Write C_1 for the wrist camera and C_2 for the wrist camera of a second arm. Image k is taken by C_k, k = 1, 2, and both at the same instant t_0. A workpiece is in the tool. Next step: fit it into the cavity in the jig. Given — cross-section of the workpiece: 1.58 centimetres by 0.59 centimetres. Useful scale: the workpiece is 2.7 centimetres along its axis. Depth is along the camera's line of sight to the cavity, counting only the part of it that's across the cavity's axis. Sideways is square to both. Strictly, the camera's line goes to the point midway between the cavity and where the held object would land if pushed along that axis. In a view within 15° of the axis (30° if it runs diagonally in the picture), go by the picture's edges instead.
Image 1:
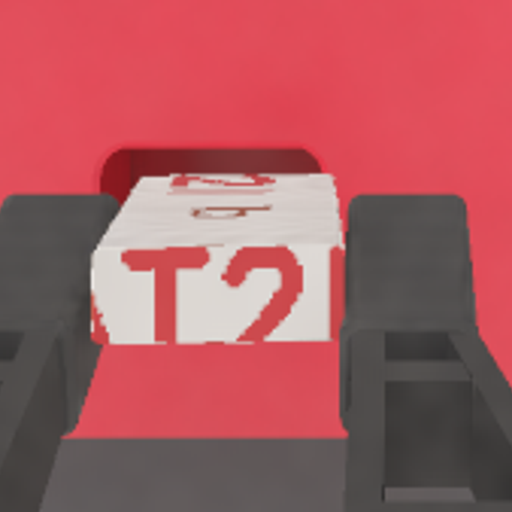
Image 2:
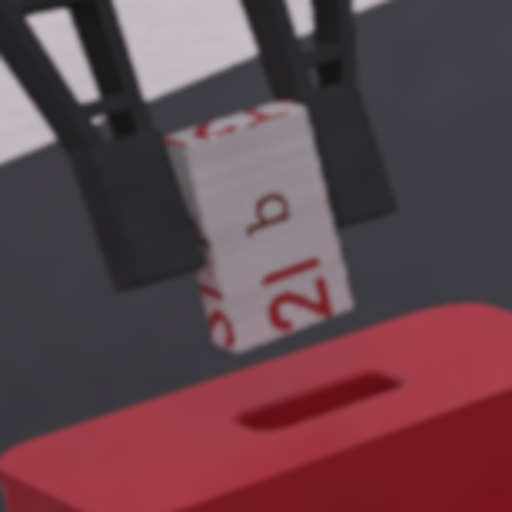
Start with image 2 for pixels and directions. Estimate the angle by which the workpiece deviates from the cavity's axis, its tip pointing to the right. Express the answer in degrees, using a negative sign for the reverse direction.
2
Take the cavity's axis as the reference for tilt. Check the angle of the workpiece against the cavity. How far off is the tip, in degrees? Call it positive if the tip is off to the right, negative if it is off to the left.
+2°
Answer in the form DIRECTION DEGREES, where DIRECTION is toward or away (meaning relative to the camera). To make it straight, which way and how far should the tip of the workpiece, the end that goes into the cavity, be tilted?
toward 3
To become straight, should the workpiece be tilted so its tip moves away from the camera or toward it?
It should be tilted so its tip moves toward the camera.
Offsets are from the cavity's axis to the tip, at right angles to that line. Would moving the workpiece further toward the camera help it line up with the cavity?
No
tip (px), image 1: (236, 212)
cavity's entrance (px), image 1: (210, 204)
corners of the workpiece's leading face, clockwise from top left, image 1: (137, 176), (335, 174), (335, 249), (136, 252)
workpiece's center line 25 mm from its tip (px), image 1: (220, 287)
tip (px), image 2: (285, 324)
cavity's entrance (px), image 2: (320, 399)
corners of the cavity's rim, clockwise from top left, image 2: (228, 417), (370, 368), (410, 382), (267, 432)
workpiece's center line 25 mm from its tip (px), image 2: (237, 137)
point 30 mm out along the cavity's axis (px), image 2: (276, 176)
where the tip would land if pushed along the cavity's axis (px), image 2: (302, 411)
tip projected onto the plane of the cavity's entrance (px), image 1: (250, 183)
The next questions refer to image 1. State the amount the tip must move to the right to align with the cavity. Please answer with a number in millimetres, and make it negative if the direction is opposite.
-3.5
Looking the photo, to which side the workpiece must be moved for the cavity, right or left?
Left
